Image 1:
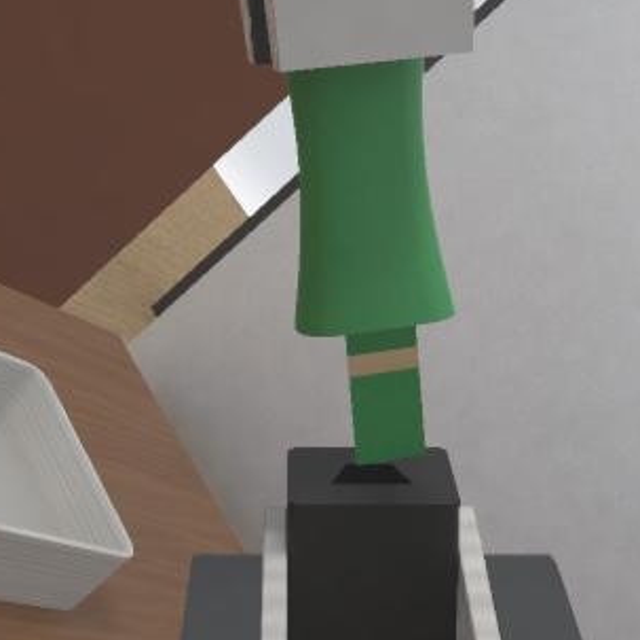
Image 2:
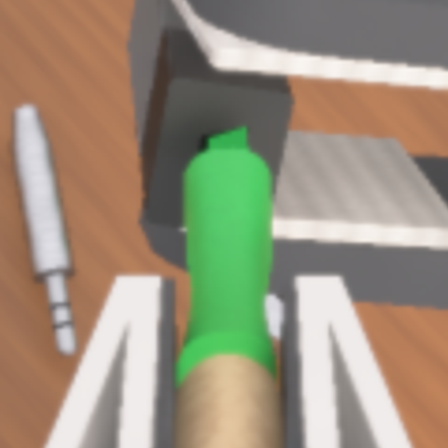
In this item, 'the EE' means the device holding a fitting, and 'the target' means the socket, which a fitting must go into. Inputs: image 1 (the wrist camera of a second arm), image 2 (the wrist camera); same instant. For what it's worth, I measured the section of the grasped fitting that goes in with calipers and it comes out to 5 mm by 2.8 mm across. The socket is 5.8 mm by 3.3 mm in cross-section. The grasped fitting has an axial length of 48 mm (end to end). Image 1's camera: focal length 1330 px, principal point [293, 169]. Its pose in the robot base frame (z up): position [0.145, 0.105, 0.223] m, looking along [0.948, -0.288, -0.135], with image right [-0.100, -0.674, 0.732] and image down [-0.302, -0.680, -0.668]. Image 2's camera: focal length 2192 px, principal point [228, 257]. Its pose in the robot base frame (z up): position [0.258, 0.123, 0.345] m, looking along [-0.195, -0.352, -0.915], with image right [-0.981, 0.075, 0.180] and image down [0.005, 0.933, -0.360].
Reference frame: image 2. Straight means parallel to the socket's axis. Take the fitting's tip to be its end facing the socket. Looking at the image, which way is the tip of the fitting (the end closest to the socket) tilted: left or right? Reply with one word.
right
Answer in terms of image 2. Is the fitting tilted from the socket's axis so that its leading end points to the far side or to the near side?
Near side
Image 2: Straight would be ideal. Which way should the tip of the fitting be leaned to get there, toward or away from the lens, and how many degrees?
Away from the lens, 4°
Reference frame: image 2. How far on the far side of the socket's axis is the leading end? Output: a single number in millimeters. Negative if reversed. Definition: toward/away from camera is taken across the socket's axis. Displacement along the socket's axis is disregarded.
-0.9
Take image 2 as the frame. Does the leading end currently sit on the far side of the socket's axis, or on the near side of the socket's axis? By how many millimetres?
Near side, 0.9 mm
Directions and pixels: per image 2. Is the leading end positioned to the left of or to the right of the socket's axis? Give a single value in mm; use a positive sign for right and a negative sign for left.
0.7
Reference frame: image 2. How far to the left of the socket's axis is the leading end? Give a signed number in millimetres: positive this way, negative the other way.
-0.7
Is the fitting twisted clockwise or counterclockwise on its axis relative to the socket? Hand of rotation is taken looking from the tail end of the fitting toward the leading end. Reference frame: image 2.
Counterclockwise
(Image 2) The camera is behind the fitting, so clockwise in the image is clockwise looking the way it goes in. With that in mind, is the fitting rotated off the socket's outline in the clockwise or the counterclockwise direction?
It's rotated off in the counterclockwise direction.
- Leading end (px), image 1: [386, 453]
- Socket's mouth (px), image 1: [370, 474]
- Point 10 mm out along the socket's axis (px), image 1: [372, 339]
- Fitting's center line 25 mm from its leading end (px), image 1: [356, 99]
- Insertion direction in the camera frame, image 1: [0.00, 0.98, 0.21]
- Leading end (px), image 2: [228, 156]
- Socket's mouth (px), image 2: [219, 159]
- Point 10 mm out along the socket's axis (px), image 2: [229, 215]
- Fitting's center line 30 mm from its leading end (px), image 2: [228, 382]
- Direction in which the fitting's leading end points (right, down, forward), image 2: [0.00, -0.50, 0.87]
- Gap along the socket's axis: 1.7 mm
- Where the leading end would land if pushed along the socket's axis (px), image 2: [226, 146]
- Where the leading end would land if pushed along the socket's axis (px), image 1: [385, 476]
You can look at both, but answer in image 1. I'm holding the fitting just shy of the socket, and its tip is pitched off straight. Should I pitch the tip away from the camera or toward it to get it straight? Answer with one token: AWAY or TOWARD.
AWAY
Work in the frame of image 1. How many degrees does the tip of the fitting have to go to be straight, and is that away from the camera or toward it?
3°, away from the camera
